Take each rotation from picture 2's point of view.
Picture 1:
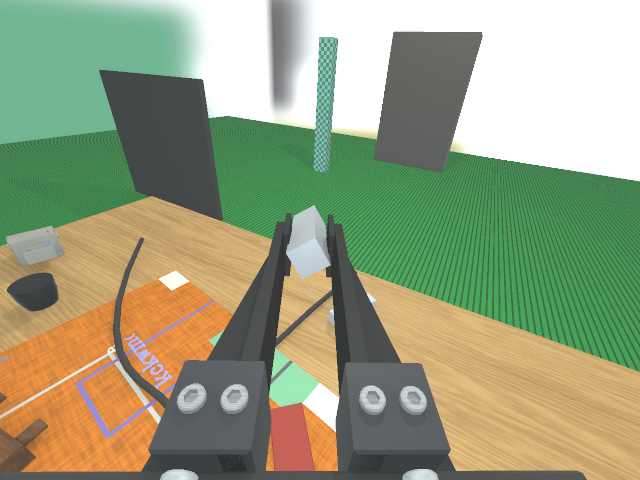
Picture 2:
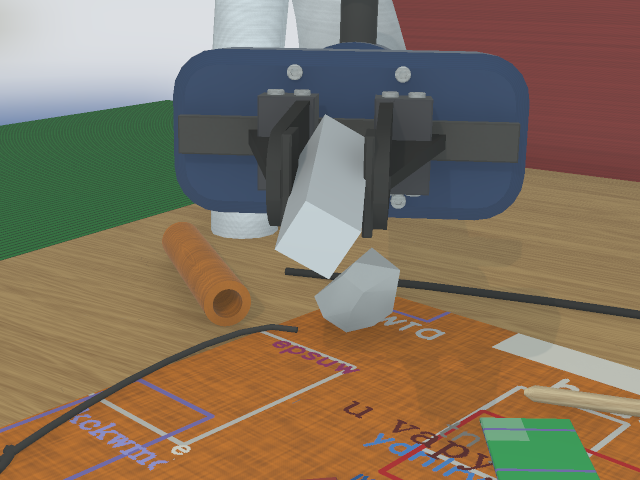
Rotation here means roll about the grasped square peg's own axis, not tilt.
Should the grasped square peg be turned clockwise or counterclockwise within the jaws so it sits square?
Counterclockwise
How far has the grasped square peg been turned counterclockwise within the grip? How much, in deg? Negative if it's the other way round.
-30
